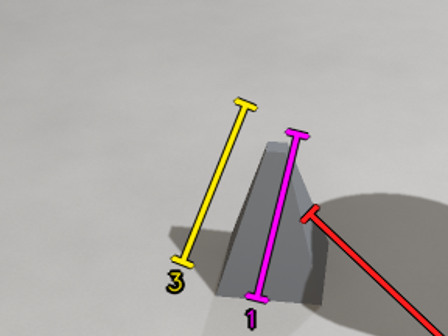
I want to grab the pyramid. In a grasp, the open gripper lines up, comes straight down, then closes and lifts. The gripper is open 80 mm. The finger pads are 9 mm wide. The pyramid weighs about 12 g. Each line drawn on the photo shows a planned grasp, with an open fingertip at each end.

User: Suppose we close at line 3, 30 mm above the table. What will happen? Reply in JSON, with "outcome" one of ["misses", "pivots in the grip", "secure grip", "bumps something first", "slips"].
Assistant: {"outcome": "misses"}
